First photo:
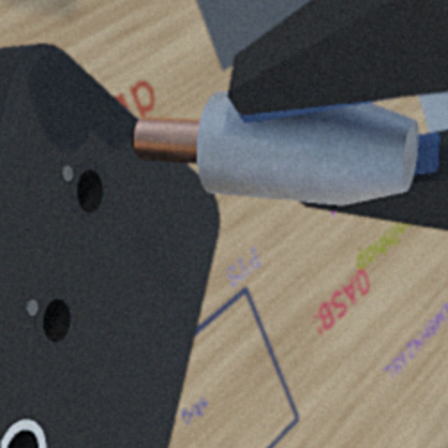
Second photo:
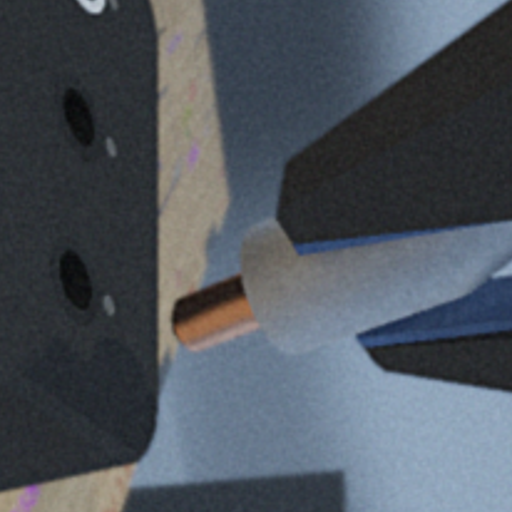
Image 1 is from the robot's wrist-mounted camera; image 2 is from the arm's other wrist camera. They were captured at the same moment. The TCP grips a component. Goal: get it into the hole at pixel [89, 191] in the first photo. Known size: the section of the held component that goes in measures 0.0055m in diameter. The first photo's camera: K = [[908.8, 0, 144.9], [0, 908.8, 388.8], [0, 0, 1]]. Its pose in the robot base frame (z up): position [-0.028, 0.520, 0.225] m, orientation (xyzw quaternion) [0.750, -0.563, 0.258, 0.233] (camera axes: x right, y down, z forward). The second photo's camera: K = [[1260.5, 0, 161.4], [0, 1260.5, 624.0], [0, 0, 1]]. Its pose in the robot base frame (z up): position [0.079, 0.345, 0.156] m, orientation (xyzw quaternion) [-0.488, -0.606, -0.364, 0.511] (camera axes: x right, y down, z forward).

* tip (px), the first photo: (138, 137)
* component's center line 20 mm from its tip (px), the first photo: (285, 147)
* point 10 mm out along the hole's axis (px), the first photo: (149, 191)
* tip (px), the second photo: (182, 327)
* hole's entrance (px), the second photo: (75, 280)
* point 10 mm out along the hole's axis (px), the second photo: (163, 253)
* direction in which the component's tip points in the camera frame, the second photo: [-0.79, 0.17, 0.59]
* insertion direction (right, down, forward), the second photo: [-0.87, 0.13, 0.47]
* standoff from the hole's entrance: 9.5 mm
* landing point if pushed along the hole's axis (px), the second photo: (99, 349)
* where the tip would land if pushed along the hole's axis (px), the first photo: (80, 139)
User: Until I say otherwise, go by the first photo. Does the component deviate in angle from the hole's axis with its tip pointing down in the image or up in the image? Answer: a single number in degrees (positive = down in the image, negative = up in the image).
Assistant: -4
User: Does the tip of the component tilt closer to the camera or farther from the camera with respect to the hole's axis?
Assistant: closer
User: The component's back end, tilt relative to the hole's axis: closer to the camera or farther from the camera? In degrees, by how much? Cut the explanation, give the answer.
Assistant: 8° farther
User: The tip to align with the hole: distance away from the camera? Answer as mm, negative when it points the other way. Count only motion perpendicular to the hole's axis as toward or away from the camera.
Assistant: 1.9
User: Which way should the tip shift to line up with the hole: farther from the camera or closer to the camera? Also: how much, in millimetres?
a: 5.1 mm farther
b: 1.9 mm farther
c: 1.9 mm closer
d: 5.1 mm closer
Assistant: b
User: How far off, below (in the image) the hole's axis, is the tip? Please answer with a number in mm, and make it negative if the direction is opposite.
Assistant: -6.9
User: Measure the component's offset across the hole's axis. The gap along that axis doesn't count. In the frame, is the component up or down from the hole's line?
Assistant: It's up from the line in the frame.
